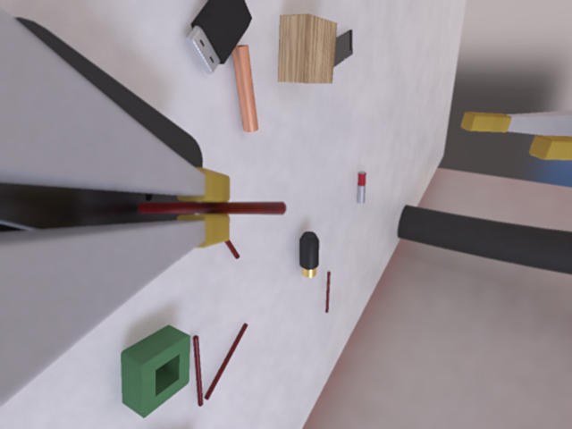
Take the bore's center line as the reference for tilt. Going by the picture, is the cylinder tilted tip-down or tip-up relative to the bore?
tip-up
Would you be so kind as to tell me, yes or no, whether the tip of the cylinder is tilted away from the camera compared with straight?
Yes
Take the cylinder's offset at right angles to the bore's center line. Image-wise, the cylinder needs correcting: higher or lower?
Higher
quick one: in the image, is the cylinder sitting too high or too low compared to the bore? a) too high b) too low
b
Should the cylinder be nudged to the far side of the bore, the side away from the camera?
Yes
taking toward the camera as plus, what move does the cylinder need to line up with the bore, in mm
-5.7 mm
